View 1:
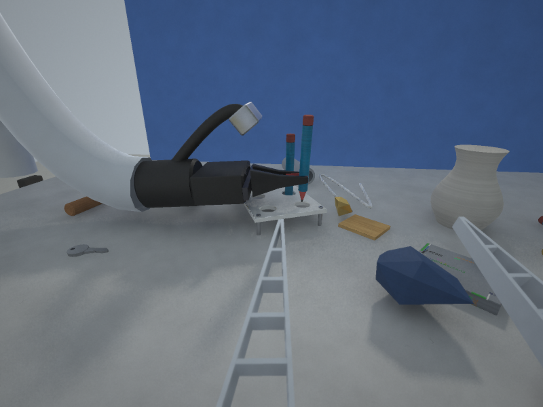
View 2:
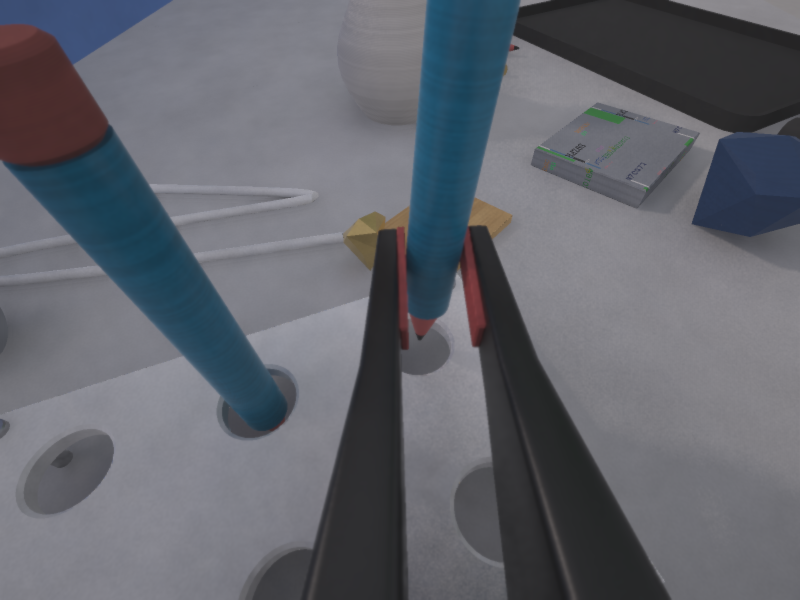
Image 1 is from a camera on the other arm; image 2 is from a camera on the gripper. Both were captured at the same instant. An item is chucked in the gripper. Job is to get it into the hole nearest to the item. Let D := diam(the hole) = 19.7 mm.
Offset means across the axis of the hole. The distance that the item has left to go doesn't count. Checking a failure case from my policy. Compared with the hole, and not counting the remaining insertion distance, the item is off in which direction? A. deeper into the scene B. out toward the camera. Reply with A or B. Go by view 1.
B

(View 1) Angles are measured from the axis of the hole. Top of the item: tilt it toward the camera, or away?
Away

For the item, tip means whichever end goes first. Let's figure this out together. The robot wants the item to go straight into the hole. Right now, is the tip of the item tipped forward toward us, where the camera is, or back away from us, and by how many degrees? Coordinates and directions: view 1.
Back away from us, 5 degrees.

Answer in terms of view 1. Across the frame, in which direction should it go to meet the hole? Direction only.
right

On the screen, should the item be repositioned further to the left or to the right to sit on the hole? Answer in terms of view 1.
It should be repositioned further to the right.

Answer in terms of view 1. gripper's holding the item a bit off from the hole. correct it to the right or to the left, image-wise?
to the right
